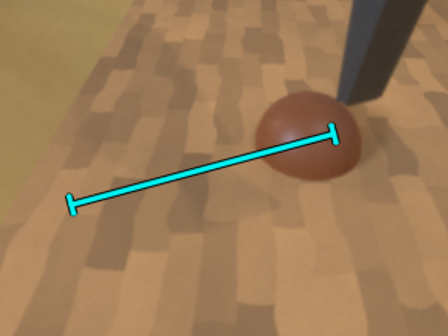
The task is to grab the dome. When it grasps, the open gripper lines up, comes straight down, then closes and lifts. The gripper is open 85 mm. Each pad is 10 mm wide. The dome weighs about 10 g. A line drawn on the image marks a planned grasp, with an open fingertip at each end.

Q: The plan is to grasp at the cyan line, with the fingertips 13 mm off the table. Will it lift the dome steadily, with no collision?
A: No.
